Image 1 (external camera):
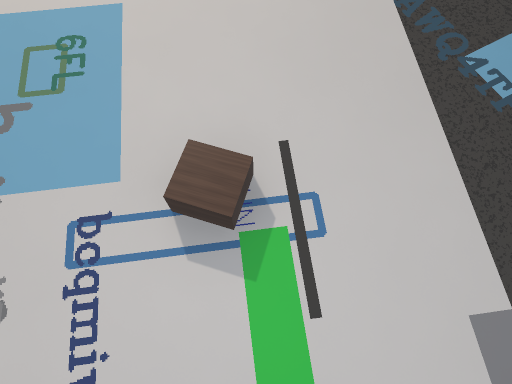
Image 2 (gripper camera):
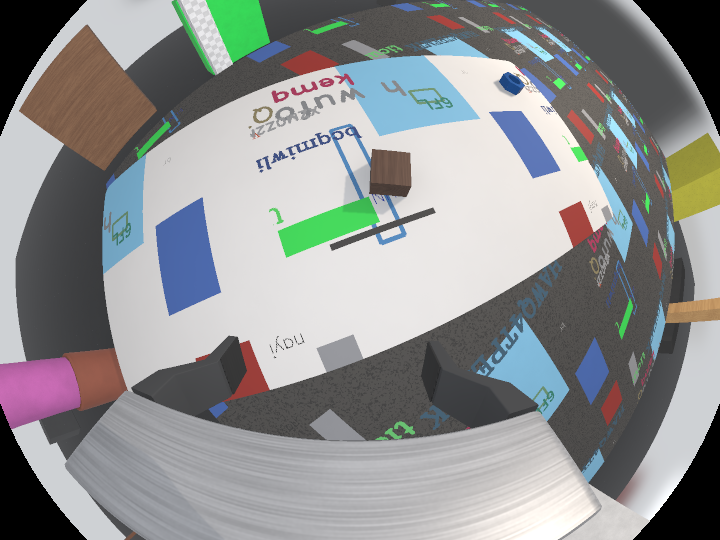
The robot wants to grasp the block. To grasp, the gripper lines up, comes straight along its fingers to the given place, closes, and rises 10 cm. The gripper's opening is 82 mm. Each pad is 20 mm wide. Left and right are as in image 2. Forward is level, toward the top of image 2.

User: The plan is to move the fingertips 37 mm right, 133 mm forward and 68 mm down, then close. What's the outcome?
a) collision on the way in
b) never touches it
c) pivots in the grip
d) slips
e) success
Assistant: e

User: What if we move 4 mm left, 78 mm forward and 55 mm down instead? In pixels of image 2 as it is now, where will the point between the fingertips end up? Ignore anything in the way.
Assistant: [334, 226]

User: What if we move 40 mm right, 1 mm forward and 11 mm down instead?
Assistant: [416, 352]

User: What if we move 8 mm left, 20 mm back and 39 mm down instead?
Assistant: [324, 376]

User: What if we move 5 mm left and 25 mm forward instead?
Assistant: [319, 303]
